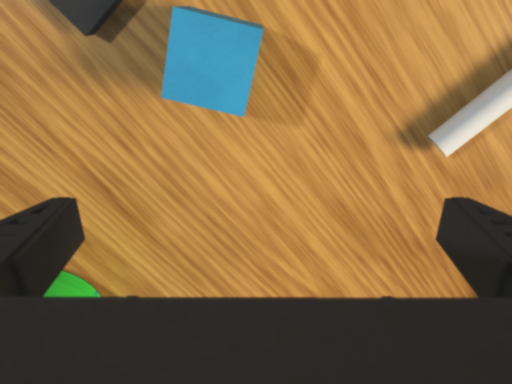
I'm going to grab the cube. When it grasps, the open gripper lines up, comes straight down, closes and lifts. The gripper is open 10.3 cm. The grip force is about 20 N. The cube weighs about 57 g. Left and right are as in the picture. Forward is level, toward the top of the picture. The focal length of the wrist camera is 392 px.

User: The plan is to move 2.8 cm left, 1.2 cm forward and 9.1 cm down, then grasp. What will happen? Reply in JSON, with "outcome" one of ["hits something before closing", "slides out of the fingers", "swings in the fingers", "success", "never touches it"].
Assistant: {"outcome": "success"}

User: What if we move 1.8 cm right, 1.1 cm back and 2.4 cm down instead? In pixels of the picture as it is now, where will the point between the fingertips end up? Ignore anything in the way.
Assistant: (310, 211)

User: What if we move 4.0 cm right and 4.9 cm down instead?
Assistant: (360, 158)

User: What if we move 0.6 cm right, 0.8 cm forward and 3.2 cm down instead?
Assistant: (275, 154)

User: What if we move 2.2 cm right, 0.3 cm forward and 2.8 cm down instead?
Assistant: (323, 170)

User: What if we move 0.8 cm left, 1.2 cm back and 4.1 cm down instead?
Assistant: (239, 193)

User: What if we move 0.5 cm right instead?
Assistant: (277, 218)
